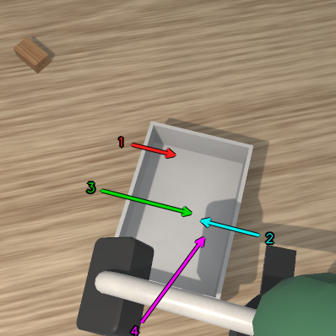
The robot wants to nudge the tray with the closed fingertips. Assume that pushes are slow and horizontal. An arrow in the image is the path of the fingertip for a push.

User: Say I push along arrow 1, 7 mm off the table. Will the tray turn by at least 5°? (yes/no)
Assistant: yes
